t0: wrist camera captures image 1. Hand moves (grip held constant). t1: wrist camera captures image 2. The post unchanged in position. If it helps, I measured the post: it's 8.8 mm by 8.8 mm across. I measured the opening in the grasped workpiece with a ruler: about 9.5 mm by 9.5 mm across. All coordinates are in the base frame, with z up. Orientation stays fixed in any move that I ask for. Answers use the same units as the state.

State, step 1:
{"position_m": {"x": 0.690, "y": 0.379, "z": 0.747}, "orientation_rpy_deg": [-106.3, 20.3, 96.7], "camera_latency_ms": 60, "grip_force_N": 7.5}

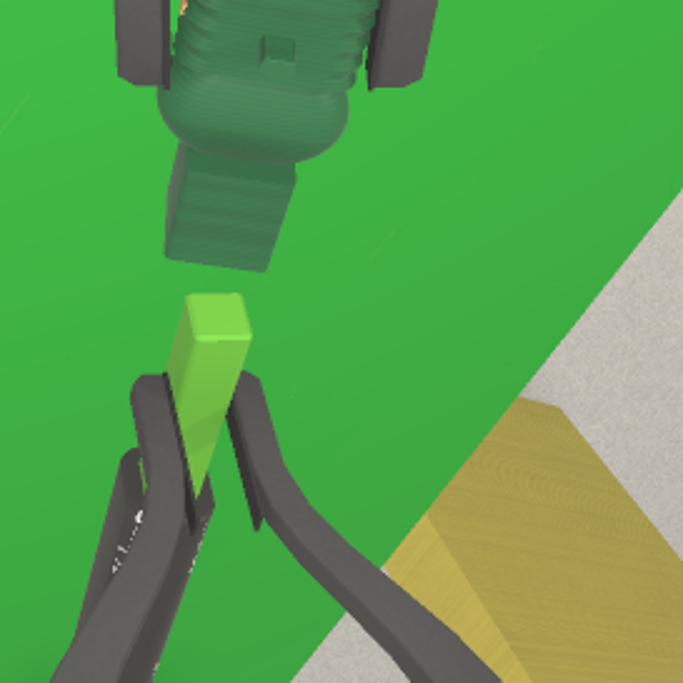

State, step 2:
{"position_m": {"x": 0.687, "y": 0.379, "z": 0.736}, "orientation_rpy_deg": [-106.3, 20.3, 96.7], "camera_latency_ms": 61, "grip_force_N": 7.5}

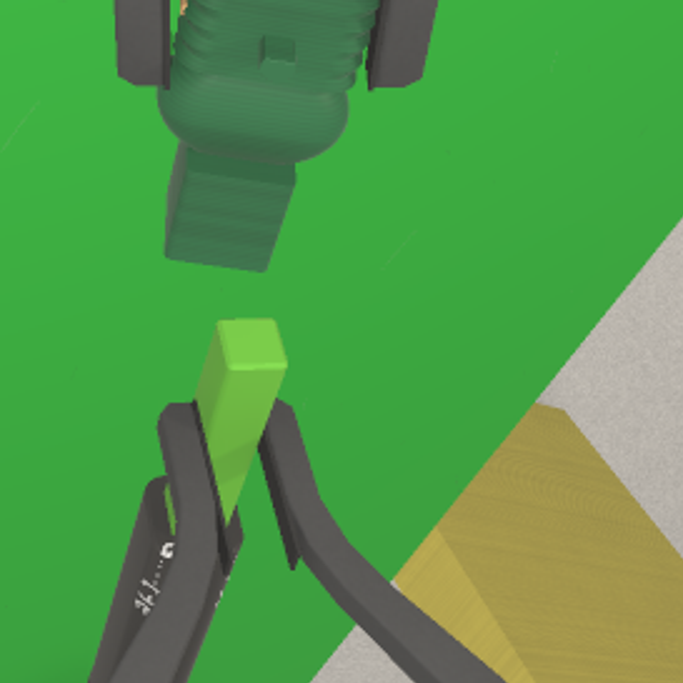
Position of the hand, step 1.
{"x": 0.690, "y": 0.379, "z": 0.747}
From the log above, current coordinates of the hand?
{"x": 0.687, "y": 0.379, "z": 0.736}
